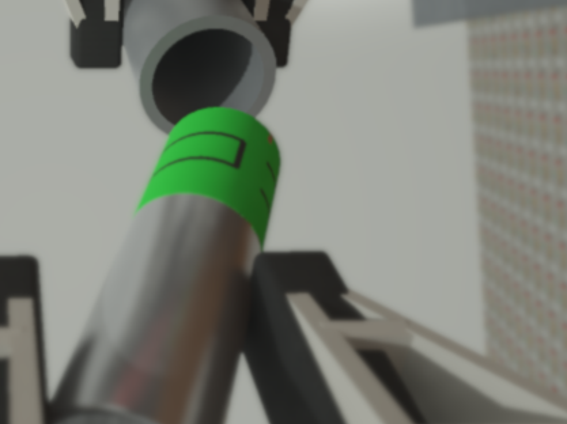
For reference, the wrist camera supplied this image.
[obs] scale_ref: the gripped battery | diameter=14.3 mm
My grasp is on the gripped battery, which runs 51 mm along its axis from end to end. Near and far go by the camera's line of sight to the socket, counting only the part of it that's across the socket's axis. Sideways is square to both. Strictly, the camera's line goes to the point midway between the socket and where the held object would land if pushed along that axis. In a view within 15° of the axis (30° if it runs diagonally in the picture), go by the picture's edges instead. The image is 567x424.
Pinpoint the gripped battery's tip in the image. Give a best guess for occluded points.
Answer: (222, 158)

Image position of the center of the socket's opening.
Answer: (207, 82)

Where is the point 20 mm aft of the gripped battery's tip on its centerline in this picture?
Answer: (191, 251)

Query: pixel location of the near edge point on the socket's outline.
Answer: (186, 35)

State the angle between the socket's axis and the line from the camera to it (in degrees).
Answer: 29

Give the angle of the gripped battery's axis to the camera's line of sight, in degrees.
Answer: 31

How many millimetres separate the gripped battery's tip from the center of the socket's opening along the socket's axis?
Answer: 12.4 mm

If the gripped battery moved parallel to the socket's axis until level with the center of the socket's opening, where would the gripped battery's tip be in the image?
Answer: (202, 111)

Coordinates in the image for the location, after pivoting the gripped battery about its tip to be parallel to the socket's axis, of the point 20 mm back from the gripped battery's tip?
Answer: (264, 256)

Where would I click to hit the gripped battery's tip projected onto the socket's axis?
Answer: (228, 127)

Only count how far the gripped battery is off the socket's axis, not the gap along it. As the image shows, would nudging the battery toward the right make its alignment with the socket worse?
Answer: No

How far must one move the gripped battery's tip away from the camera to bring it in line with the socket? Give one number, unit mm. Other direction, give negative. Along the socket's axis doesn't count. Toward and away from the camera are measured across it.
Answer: -3.8

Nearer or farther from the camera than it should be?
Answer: farther
